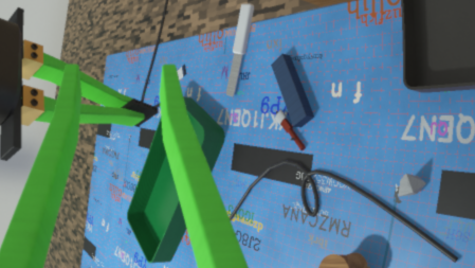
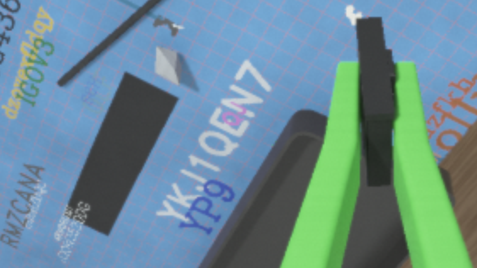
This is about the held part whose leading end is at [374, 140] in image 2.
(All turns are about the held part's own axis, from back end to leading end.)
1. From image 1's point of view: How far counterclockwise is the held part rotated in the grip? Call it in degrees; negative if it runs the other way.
-5
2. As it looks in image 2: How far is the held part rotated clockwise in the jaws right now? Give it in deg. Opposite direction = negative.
-5
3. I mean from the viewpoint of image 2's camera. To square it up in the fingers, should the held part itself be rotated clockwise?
Yes
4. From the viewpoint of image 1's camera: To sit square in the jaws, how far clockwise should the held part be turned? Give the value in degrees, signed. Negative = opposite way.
-5
